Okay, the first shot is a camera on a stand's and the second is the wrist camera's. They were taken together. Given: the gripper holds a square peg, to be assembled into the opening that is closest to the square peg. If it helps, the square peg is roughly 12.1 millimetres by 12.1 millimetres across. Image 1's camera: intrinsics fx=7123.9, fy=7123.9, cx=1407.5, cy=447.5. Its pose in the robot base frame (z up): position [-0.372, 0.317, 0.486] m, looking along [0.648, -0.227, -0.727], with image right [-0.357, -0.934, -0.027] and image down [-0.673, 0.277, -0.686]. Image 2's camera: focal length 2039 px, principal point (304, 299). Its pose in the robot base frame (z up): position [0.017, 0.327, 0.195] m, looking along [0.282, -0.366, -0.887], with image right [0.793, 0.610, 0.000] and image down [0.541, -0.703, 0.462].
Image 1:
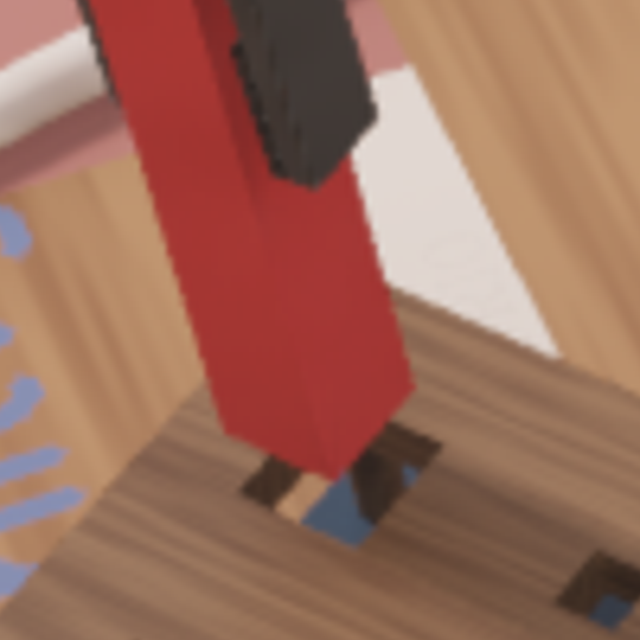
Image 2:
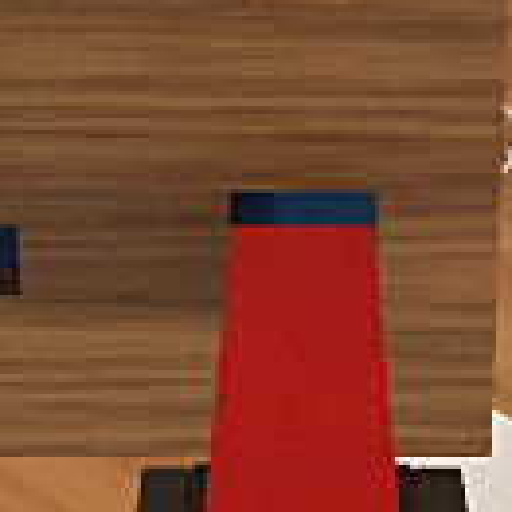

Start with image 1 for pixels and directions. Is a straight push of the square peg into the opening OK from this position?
Yes. It's lined up and straight, so slide it straight in.
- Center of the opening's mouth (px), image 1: (341, 469)
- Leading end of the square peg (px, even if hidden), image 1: (321, 415)
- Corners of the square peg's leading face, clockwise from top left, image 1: (308, 351), (407, 395), (333, 480), (234, 435)
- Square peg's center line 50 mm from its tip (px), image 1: (207, 25)
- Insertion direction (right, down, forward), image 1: [0.07, 0.63, 0.77]
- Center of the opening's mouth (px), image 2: (302, 260)
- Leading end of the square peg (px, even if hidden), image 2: (302, 290)
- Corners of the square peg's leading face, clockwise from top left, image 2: (239, 231), (366, 231), (364, 348), (240, 348)
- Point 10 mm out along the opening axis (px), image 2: (302, 304)
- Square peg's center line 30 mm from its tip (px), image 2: (302, 451)
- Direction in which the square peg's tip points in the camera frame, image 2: [0.00, -0.39, 0.92]
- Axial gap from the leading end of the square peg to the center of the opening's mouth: 7.9 mm
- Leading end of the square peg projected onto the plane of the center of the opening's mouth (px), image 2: (302, 256)
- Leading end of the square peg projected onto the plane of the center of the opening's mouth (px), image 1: (338, 472)
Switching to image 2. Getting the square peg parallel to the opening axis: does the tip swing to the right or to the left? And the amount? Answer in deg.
0 degrees
